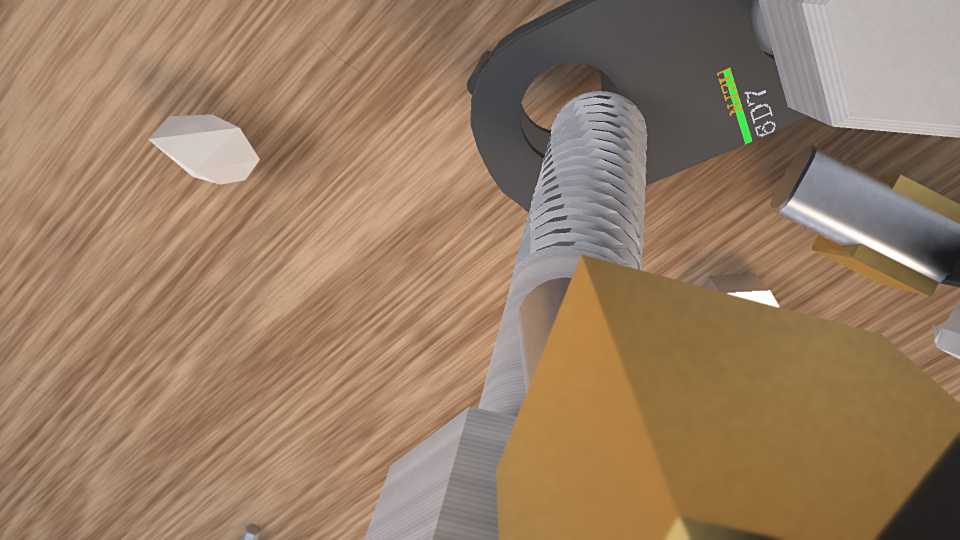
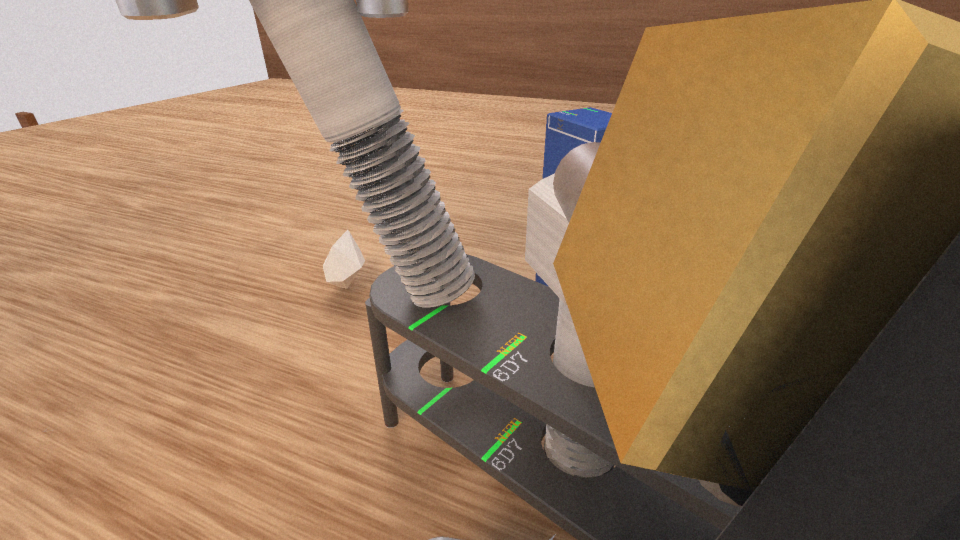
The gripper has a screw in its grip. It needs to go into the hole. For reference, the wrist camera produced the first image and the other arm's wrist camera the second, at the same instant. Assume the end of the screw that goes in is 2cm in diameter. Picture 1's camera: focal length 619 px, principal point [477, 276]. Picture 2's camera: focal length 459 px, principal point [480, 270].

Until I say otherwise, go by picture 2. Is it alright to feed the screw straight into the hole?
Not yet. Swing the screw's back end 20° right and 3° toward the camera, pivoting on its tip. Move the screw 0.8 mm right and 6.4 mm away from the camera. Then push it straight in.
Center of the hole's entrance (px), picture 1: [570, 115]
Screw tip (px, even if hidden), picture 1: [598, 133]
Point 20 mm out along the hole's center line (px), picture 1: [578, 136]
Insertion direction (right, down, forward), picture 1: [0.06, -0.42, 0.91]
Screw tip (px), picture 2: [443, 287]
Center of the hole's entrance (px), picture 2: [446, 284]
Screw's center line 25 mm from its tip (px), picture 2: [406, 210]
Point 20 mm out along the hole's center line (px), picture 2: [443, 223]
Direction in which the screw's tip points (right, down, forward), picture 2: [0.35, 0.81, 0.47]
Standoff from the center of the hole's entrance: 3.3 mm
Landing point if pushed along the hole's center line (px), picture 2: [444, 296]
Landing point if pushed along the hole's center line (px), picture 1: [597, 129]
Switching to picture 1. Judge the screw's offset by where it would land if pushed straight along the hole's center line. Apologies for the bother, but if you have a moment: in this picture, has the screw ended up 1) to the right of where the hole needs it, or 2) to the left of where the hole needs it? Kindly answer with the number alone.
1
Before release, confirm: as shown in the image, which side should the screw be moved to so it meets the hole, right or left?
Left
